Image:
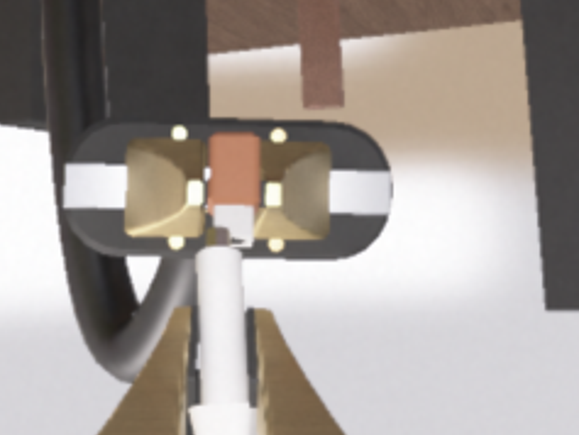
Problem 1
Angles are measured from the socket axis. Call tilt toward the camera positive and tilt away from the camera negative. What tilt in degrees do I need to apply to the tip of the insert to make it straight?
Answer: +7°
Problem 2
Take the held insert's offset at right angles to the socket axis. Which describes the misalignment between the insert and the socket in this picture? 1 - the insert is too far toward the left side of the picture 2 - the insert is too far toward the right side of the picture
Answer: 1
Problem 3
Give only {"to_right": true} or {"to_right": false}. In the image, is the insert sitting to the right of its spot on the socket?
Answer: {"to_right": false}
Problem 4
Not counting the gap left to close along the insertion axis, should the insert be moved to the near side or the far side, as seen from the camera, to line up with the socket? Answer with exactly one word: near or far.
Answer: far
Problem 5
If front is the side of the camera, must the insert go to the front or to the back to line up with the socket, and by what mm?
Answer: To the back, 10.2 mm.
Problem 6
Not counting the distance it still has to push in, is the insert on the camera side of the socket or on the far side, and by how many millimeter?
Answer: On the camera side, 10.2 mm.
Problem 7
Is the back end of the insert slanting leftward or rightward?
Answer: It slants rightward.
